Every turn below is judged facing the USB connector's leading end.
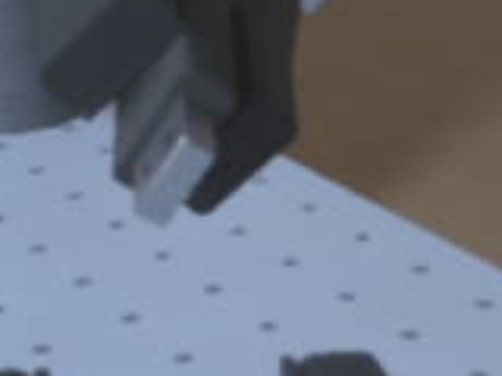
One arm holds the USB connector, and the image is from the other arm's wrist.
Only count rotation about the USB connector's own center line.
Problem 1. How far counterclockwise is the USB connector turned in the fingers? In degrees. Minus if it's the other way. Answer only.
+14
